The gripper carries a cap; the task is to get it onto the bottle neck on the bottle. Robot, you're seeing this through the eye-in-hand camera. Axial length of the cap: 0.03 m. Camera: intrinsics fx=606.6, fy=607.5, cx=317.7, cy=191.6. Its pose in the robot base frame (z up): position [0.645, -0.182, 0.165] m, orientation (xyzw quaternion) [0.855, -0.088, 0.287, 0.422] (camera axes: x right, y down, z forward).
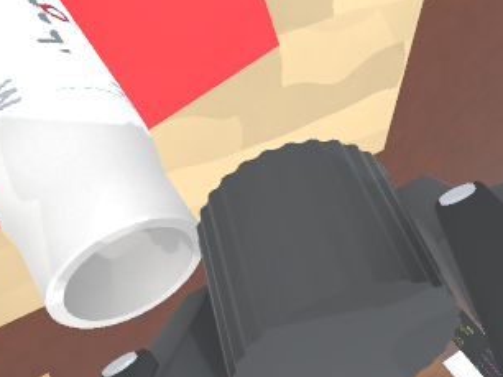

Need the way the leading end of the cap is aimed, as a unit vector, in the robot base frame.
[0.31, -0.11, -0.95]
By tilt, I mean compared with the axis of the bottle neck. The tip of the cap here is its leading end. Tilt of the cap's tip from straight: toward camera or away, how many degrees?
Away, 11°
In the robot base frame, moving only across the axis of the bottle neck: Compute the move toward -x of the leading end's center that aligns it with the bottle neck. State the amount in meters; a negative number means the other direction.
0.0296
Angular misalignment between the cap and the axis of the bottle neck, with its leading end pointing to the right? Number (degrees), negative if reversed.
15
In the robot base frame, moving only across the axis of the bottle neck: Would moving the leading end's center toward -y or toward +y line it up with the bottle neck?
-y
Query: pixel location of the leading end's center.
(296, 216)
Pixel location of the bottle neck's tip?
(132, 275)
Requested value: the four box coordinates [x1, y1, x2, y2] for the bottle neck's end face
[50, 218, 203, 328]
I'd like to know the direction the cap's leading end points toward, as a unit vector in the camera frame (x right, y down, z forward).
[-0.29, -0.69, 0.66]
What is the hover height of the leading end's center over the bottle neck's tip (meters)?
0.0096 m
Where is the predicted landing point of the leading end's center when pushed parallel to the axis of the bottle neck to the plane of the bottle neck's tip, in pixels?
(269, 182)
